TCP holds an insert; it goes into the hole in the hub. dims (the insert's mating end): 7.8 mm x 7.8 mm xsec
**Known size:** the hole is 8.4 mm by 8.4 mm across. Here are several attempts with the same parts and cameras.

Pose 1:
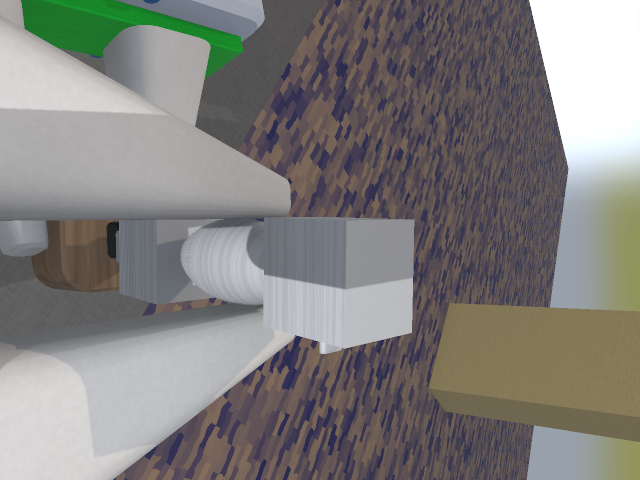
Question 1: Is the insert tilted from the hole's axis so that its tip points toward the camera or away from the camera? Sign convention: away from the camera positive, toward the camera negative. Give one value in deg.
3

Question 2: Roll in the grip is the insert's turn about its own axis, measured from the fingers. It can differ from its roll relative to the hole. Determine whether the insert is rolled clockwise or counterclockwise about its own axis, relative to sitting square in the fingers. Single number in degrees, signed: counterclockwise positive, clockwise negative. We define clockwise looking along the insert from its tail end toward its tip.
0

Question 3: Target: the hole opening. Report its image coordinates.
(124, 239)

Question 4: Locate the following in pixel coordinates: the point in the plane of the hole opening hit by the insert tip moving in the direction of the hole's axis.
(125, 246)

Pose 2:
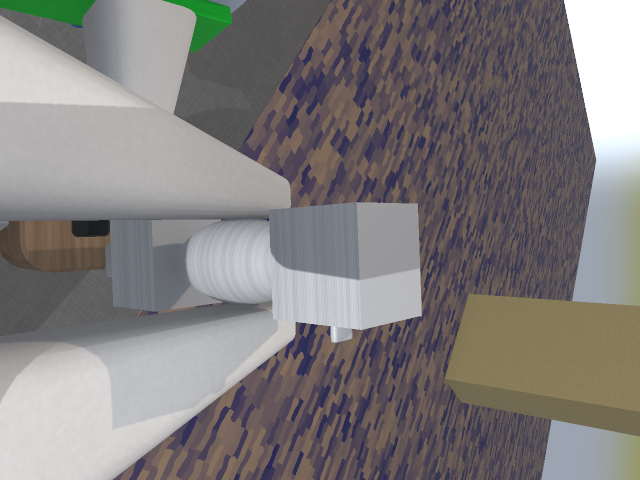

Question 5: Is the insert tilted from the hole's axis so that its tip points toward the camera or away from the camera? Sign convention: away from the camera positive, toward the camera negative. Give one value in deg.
-2

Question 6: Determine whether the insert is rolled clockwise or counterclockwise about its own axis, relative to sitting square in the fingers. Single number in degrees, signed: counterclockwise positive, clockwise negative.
0

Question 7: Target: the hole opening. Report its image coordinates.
(91, 217)

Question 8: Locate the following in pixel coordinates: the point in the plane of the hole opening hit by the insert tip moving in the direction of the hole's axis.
(118, 259)

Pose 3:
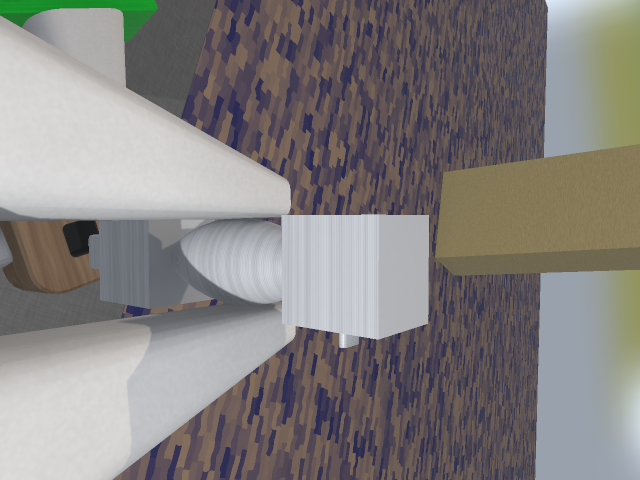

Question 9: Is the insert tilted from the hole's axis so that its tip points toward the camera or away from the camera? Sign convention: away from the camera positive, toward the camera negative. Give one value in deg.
-5

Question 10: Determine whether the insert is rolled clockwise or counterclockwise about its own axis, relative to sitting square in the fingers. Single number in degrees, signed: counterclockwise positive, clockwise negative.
0

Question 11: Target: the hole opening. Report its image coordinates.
(83, 237)

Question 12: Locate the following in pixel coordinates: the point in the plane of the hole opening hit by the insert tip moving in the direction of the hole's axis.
(72, 251)

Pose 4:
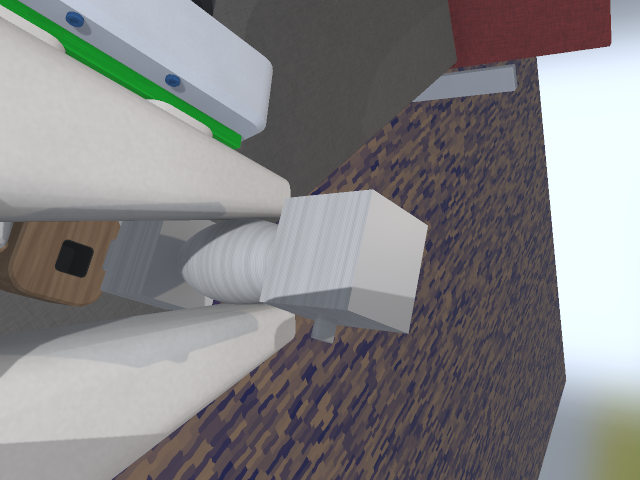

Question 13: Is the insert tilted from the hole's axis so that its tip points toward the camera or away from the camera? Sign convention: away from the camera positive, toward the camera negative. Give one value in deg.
0

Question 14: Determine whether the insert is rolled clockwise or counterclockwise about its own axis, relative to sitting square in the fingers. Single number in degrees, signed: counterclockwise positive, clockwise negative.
-21

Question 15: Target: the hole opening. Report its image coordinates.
(74, 258)

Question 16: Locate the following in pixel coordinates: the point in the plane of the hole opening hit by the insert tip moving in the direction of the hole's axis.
(75, 258)

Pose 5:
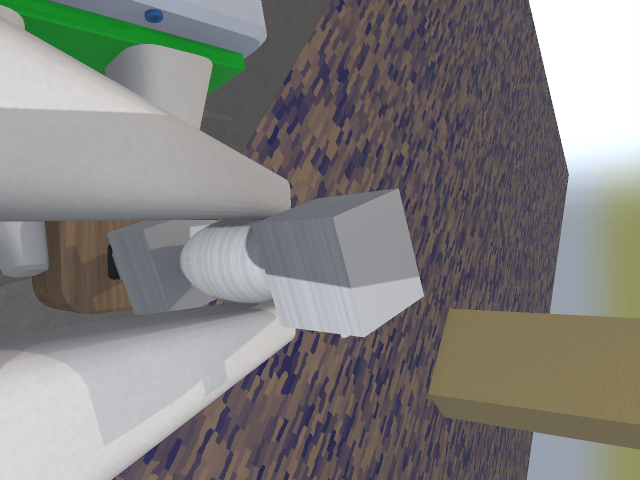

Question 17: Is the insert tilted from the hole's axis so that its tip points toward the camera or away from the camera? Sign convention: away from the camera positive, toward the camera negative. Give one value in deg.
3

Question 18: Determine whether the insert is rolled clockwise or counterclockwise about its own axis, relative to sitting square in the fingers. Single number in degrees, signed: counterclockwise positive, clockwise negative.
17

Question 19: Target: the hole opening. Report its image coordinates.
(125, 260)

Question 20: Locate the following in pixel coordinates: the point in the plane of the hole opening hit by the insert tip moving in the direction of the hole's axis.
(126, 261)

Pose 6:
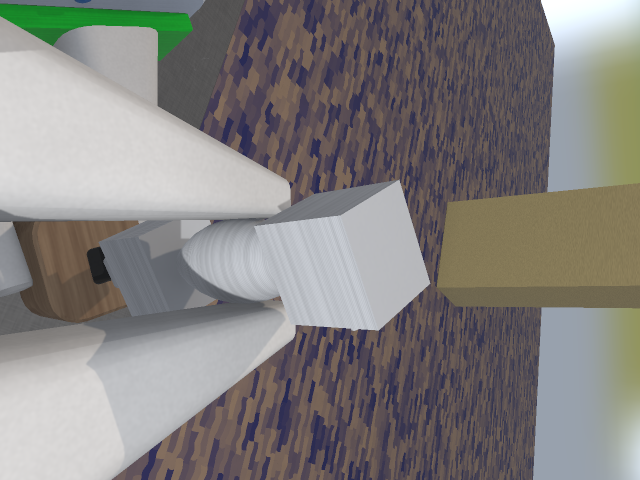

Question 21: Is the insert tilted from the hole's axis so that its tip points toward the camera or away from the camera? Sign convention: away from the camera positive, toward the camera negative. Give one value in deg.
1

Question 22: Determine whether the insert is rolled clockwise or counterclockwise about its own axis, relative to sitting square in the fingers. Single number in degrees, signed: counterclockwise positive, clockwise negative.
21

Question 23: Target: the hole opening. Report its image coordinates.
(107, 263)

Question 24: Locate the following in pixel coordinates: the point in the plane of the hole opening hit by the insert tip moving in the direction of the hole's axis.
(112, 267)

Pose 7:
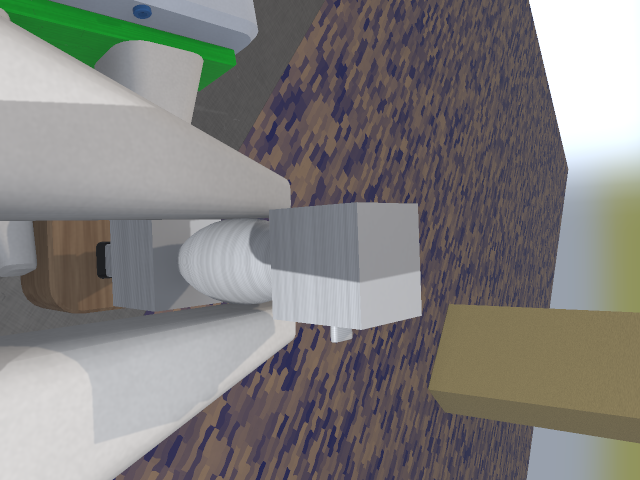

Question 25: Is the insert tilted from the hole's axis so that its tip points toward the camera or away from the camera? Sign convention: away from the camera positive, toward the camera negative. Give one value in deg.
0

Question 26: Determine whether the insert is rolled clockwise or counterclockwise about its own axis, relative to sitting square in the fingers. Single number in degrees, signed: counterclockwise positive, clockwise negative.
0

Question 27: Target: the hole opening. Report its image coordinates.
(114, 259)

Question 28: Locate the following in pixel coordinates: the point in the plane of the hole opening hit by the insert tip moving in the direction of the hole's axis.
(114, 259)

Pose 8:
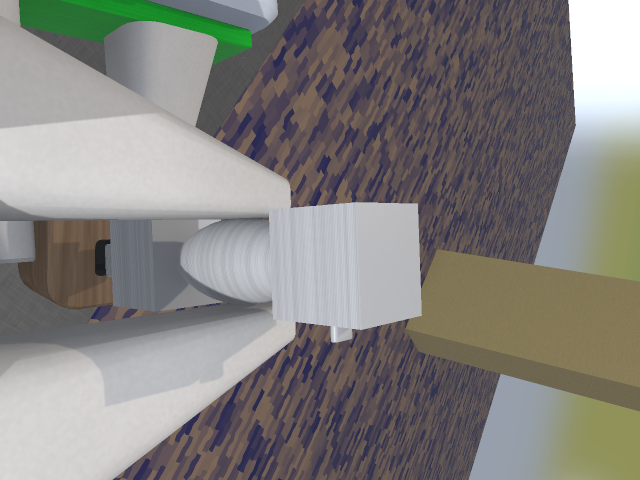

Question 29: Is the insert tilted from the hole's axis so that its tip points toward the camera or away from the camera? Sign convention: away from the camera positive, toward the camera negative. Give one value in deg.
4

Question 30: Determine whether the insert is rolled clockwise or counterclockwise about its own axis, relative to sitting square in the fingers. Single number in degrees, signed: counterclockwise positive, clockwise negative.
0

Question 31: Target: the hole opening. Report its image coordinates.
(112, 257)

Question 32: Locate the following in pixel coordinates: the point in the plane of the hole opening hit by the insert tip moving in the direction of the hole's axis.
(112, 256)
